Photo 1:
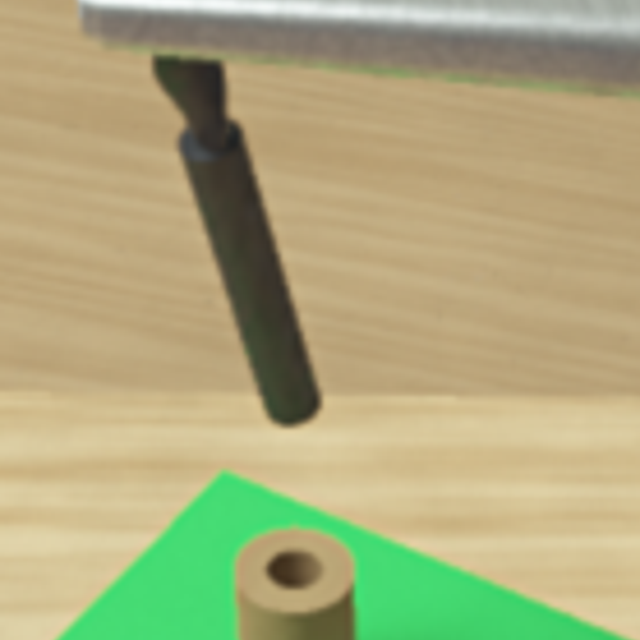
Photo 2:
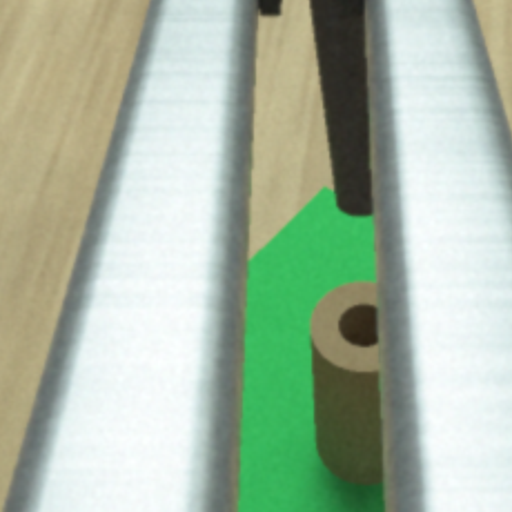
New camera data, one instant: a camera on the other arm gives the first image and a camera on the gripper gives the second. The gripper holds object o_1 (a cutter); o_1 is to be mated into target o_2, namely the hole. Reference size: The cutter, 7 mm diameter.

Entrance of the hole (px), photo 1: (294, 569)
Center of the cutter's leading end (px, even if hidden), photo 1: (294, 409)
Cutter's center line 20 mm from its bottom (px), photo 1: (254, 281)
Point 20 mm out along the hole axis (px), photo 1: (290, 447)
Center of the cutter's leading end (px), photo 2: (362, 204)
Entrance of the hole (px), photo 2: (364, 325)
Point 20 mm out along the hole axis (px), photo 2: (362, 229)
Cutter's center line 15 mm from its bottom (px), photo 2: (350, 108)
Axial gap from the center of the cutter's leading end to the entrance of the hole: 0.0257 m
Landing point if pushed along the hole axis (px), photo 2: (364, 329)
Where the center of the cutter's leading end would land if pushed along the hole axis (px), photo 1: (300, 569)
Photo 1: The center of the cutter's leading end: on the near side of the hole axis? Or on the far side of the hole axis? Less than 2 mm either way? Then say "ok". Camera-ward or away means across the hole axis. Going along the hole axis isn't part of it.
ok
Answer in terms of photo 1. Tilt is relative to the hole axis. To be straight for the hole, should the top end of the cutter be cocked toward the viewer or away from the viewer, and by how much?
Away from the viewer, 6°
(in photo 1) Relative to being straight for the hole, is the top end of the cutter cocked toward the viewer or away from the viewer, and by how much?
Toward the viewer, 6°
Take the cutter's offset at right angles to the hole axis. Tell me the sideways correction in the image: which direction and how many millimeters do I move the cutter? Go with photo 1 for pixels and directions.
Left, 0.7 mm
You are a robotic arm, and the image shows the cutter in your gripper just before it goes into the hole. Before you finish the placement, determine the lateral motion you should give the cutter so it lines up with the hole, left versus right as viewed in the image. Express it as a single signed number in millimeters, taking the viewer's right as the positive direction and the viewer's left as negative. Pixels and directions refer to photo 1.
-0.7 mm
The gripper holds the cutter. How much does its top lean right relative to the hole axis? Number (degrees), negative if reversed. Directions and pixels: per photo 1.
-11
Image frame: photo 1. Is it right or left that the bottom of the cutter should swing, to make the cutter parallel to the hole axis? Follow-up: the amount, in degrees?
11° left
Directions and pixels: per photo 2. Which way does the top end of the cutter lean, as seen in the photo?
Left
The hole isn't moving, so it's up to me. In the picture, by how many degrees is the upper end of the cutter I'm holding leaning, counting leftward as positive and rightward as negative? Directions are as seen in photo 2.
5°
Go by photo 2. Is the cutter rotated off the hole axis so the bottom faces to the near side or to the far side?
Near side
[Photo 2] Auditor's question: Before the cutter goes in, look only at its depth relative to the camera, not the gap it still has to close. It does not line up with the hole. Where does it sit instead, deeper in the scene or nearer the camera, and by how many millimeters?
Nearer the camera, 0.7 mm
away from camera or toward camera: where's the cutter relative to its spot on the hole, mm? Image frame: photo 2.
toward camera, 0.7 mm
